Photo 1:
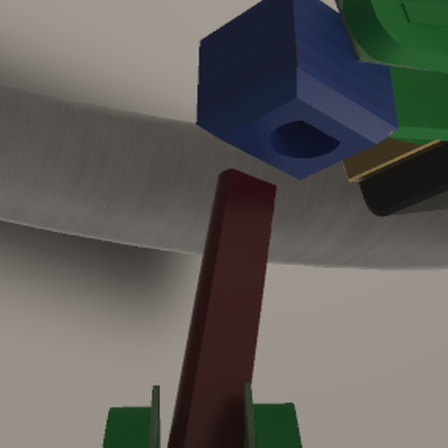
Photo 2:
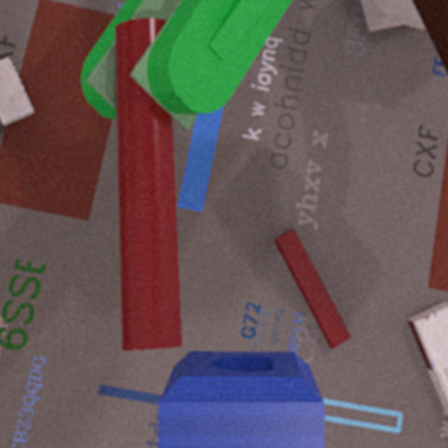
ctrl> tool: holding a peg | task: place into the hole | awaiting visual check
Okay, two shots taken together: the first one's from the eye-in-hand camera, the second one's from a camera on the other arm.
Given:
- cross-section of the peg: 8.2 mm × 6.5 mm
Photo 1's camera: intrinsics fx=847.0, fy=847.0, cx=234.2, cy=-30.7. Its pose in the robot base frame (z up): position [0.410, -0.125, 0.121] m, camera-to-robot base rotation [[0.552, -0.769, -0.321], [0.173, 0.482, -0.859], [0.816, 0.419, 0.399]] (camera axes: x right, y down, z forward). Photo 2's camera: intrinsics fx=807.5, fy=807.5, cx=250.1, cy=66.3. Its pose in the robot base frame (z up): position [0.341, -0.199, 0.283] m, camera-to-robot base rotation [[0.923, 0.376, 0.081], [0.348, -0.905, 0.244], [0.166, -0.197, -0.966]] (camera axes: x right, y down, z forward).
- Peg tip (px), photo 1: [246, 184]

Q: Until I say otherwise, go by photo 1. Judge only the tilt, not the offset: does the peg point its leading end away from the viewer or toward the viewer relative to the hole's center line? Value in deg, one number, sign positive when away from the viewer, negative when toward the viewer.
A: 3
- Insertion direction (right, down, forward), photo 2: [0.00, 0.99, -0.16]
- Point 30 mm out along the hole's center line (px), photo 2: [250, 116]
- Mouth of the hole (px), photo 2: [249, 363]

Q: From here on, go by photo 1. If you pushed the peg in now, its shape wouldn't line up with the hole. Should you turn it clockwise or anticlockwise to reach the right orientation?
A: Turn it clockwise.

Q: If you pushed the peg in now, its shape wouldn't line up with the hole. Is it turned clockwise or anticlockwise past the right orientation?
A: It's turned anticlockwise past it.
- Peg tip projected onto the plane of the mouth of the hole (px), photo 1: [246, 171]
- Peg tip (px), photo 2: [156, 347]
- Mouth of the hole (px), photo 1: [305, 139]

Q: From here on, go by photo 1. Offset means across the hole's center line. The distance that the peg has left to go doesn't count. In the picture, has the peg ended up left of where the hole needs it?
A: Yes

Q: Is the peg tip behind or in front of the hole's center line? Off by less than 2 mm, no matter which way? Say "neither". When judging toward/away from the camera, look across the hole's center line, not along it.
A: Behind

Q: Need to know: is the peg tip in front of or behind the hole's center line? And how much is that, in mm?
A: 8 mm behind
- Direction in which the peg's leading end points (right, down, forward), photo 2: [0.07, 0.95, -0.29]
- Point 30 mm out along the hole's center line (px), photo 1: [319, 387]
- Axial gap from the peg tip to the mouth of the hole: 2 mm

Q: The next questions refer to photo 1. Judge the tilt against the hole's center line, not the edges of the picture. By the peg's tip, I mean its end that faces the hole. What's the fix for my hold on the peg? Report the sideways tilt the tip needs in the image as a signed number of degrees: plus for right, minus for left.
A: -8°

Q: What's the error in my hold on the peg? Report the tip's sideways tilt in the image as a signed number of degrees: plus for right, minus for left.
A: 8°
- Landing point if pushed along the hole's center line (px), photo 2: [156, 364]
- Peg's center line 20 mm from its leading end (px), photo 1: [223, 331]
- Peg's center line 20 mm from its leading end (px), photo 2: [150, 182]

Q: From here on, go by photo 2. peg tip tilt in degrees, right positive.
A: 4

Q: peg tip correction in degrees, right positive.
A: -4

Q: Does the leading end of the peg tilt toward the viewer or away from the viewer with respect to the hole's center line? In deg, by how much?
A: 8° toward

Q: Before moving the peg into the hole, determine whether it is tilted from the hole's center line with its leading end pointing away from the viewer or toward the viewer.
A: Toward
